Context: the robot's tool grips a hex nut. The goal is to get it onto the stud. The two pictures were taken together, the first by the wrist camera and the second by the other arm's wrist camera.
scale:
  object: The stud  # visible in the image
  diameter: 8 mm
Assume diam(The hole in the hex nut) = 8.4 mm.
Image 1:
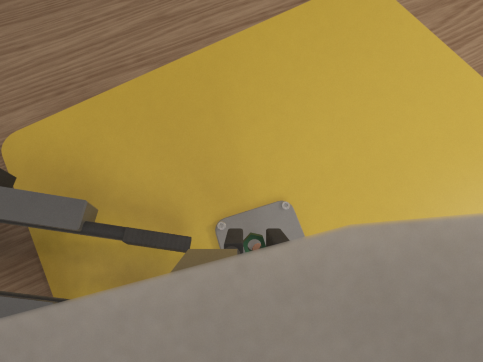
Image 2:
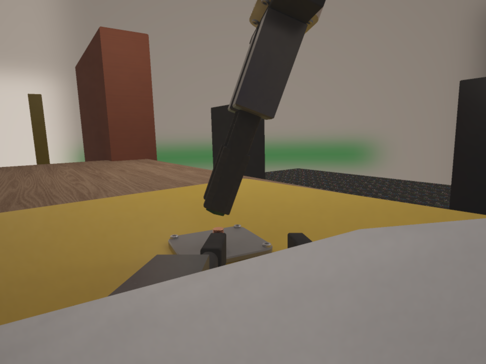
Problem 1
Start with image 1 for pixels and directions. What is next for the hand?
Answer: Swing the hex nut's rear end 21° toward the top of the picture, pivoting on its lower end. Shift the hex nut 3.7 mm to the right and 1.6 mm toward the bottom of the picture. Then slide it straight on.
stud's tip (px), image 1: (258, 249)
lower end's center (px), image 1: (254, 243)
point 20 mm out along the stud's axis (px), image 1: (261, 244)
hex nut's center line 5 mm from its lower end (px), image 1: (254, 245)
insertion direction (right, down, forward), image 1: [-0.02, 0.36, 0.93]
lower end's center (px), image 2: (215, 212)
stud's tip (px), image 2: (218, 228)
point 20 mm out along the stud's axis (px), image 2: (217, 200)
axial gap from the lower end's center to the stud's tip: 13.0 mm
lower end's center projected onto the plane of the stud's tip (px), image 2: (216, 230)
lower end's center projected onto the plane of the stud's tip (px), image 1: (252, 246)
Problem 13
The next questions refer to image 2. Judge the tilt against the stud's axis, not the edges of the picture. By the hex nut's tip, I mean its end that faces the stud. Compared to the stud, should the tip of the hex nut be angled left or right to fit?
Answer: Right.
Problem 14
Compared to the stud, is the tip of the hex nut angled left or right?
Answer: Left.
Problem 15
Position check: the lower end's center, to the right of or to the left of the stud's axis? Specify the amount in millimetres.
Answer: 1.5 mm left
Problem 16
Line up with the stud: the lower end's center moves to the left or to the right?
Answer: right
